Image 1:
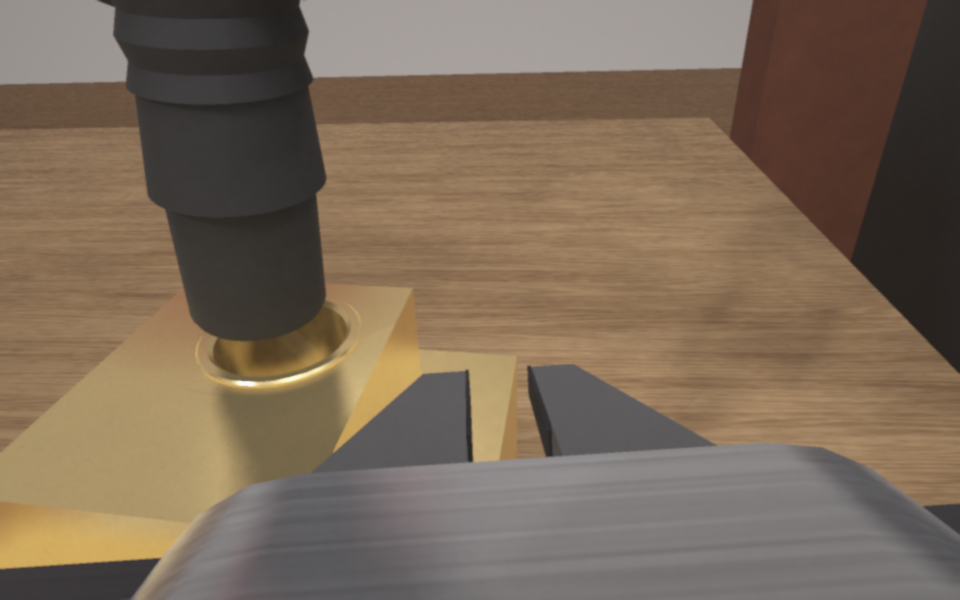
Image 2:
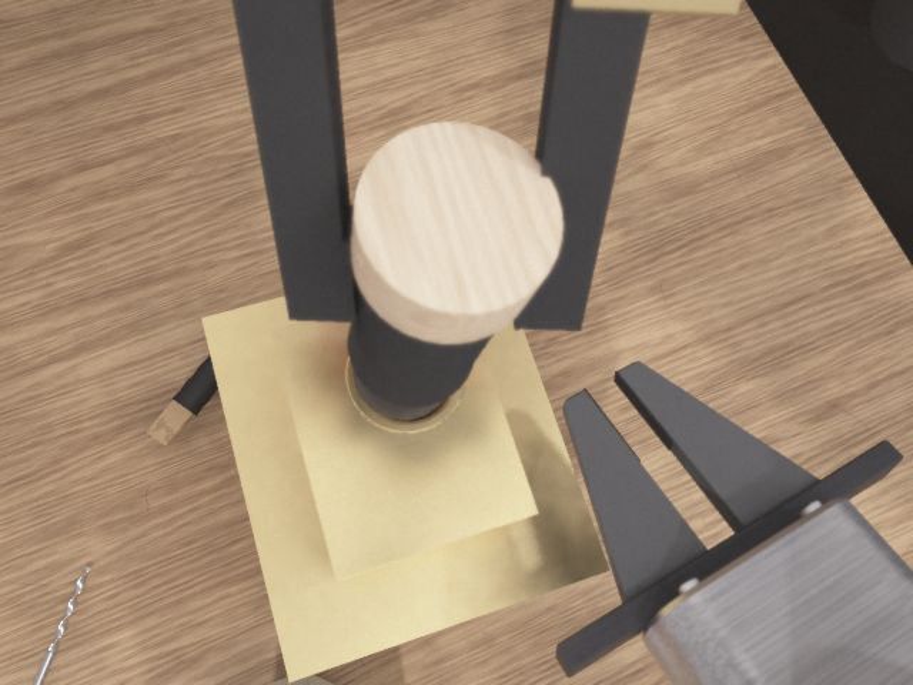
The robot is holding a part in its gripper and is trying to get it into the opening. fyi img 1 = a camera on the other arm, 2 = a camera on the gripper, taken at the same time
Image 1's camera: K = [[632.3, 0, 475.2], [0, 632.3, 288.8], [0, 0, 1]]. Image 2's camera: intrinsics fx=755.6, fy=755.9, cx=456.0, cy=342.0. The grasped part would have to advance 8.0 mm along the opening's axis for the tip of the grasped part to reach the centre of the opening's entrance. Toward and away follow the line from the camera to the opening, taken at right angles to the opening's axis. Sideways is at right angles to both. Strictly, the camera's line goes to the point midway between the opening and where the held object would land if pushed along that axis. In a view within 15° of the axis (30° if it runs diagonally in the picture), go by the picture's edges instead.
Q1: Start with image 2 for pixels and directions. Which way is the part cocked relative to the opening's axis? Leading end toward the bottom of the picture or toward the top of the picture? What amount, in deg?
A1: 0°

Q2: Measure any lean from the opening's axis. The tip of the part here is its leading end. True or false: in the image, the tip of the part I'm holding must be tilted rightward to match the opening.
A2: True

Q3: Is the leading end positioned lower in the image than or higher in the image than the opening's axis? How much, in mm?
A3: lower, 2.2 mm

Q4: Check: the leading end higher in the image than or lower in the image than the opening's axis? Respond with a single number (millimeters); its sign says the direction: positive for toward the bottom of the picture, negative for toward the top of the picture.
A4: 2.2

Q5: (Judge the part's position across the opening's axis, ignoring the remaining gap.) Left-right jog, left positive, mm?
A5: -1.3 mm

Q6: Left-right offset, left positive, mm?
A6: 1.3 mm

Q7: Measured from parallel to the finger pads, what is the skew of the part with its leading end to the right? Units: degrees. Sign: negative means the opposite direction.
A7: -8
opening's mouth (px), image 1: (280, 333)
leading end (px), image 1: (260, 304)
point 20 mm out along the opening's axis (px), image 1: (261, 247)
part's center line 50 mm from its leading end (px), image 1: (217, 42)
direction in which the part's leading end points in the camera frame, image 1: [-0.04, 0.85, 0.53]
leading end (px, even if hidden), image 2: (402, 373)
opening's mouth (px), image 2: (406, 372)
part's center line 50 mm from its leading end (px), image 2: (425, 310)
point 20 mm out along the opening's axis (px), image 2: (408, 352)
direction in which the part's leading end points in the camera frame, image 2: [-0.16, 0.30, 0.94]
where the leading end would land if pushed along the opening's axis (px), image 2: (401, 380)
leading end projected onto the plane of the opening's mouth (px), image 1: (268, 337)

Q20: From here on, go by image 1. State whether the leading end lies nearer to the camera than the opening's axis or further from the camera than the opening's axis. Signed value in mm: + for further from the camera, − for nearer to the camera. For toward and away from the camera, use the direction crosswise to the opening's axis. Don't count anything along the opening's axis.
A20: -0.5

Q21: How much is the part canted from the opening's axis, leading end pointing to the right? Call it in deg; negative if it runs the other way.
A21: -3
